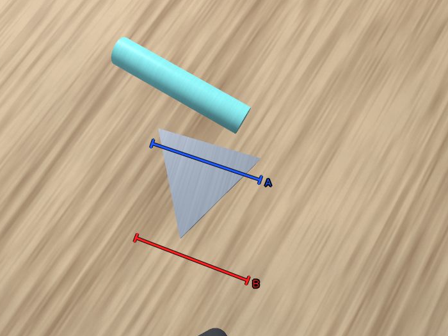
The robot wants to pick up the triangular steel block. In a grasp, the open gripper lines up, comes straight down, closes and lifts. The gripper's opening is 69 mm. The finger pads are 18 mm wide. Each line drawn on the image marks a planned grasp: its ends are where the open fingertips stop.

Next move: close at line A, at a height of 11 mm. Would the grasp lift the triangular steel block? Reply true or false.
true
